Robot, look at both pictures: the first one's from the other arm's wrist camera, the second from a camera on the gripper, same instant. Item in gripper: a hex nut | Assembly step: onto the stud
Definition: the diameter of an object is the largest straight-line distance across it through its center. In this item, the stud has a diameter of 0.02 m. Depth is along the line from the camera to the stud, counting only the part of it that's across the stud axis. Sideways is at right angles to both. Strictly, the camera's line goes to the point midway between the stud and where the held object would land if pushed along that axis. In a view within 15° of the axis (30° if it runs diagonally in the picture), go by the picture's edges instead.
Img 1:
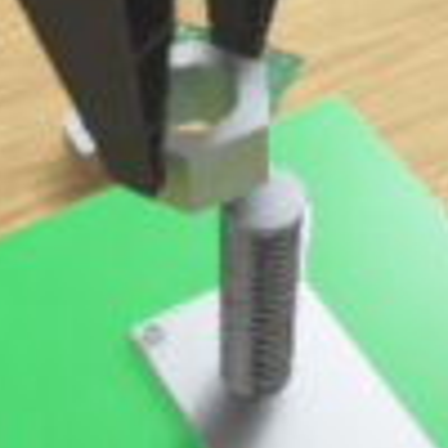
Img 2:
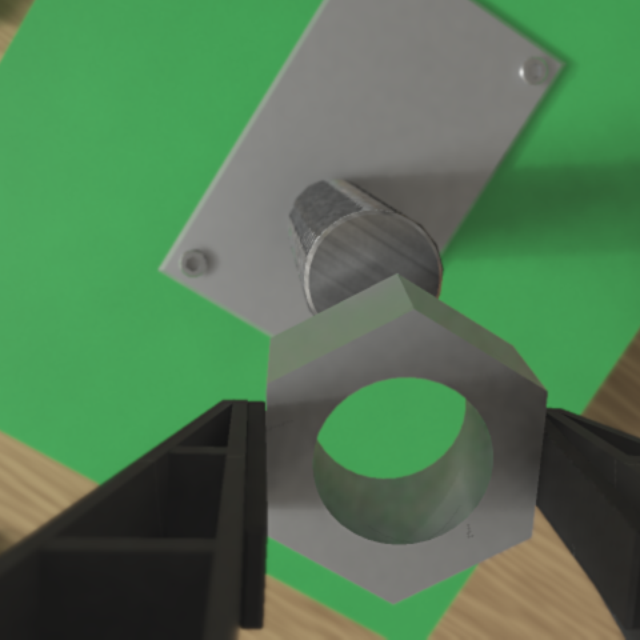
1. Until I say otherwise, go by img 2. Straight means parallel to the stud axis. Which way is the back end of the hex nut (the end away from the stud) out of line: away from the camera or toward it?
Away from the camera
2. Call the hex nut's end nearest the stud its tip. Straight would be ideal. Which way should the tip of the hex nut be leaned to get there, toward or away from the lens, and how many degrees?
Away from the lens, 2°
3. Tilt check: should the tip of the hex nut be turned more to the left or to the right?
left
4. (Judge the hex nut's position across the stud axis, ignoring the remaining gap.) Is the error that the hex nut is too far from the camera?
Yes
